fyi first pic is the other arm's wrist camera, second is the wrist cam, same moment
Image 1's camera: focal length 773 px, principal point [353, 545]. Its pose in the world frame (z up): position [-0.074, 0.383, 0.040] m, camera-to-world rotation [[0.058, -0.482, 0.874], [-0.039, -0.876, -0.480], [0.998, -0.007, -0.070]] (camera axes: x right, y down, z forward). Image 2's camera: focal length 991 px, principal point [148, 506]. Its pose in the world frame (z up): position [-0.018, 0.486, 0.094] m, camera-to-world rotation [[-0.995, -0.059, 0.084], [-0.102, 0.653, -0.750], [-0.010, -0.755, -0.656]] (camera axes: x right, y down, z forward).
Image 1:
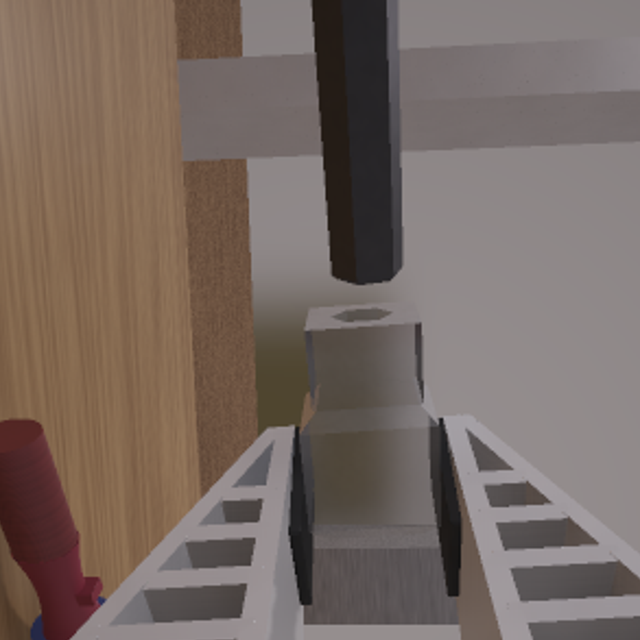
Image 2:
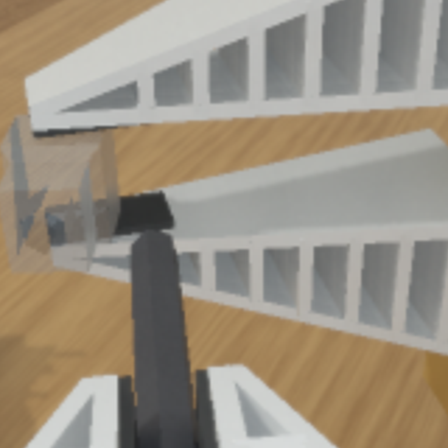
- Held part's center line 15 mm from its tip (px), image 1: [358, 67]
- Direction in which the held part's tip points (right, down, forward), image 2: [-0.03, -0.66, 0.75]
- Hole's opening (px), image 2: [43, 232]
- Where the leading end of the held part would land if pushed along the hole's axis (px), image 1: [372, 351]
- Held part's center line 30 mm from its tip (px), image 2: [164, 386]
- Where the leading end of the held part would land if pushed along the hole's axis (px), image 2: [158, 225]

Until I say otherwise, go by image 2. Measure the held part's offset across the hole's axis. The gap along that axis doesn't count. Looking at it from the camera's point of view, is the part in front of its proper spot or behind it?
front

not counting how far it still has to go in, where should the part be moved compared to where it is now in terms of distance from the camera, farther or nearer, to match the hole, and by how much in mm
farther, 6.2 mm

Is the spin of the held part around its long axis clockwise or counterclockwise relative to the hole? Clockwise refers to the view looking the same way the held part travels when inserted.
Counterclockwise

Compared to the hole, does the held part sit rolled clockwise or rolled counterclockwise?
Counterclockwise

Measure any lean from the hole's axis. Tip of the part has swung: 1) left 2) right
1

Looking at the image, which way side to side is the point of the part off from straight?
Left
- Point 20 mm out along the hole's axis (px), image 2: [13, 312]

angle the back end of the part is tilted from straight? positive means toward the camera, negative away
+3°

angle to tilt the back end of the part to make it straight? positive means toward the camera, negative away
-3°
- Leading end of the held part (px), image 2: [153, 249]
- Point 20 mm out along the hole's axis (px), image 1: [348, 97]
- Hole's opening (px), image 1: [362, 314]
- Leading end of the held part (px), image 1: [367, 275]

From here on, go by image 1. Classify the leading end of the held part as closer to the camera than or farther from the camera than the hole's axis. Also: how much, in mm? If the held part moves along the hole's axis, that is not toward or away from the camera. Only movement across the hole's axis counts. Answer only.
Closer, 15.3 mm

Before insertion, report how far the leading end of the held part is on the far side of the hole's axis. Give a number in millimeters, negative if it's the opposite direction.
-15.3
